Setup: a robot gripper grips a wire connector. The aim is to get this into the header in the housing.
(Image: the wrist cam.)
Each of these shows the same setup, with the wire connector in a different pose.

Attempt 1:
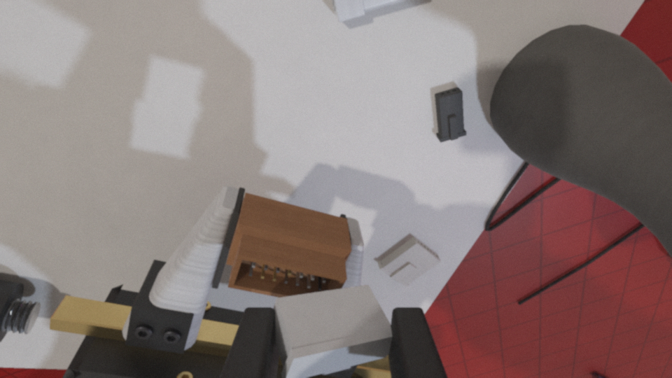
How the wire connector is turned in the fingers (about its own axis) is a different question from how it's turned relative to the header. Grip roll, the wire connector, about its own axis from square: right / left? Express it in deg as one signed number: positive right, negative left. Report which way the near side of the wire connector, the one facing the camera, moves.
17.4
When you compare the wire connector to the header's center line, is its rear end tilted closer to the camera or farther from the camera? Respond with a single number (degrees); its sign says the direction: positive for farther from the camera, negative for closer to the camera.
5.5
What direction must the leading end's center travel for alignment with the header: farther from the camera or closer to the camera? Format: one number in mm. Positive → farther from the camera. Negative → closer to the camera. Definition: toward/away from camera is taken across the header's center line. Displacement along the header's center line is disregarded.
-2.0
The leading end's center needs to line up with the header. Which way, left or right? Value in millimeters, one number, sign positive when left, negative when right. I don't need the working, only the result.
7.9
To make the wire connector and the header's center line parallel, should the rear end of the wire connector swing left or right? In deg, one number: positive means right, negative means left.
-19.0
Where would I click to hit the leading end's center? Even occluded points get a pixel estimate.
(320, 301)
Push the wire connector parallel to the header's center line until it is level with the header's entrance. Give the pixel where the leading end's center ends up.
(319, 288)

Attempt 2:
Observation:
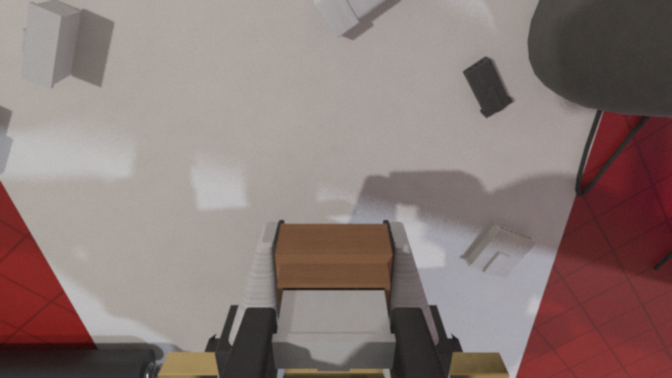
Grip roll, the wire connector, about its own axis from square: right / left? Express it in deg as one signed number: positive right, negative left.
0.0
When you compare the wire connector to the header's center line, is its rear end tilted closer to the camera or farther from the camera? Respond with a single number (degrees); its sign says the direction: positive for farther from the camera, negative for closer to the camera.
0.0
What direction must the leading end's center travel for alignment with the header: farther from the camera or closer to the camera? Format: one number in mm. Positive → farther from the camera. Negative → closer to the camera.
0.0
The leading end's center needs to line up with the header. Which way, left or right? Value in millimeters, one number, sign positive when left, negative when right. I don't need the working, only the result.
0.0
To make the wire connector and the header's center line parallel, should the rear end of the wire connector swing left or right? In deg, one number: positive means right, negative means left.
0.0
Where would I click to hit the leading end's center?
(333, 302)
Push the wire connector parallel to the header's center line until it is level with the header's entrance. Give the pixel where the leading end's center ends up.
(333, 301)
